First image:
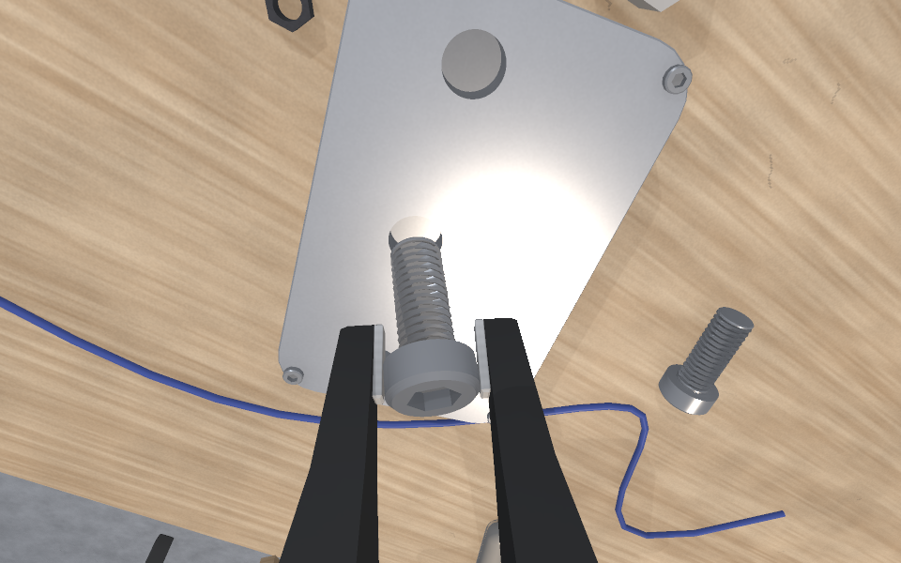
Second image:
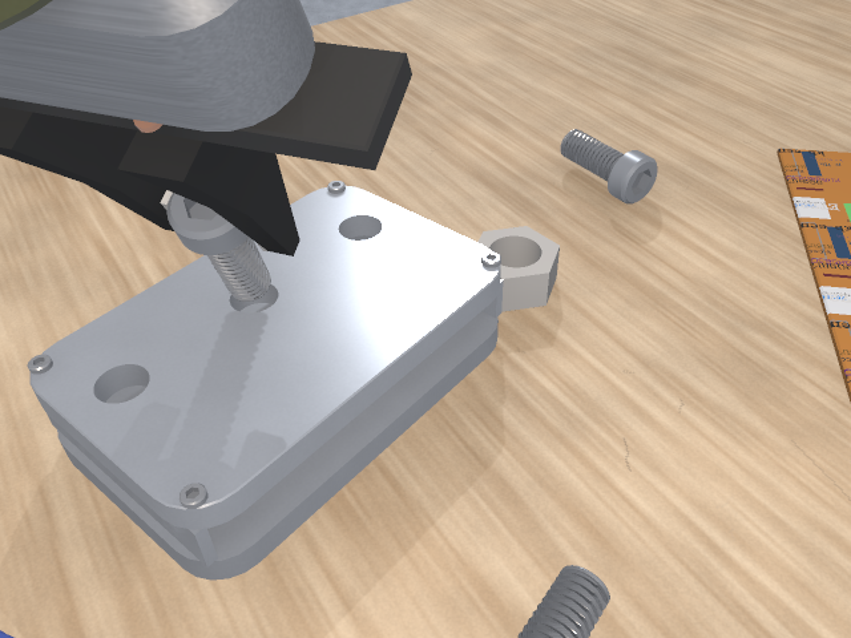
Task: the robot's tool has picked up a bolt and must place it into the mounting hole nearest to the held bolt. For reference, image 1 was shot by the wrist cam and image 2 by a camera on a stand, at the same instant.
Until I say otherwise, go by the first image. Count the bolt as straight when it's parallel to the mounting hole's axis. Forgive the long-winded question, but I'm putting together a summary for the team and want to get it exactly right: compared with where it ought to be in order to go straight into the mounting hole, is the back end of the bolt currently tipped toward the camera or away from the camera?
Away
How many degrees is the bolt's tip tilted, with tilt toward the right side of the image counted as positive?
-7°
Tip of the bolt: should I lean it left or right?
Right.
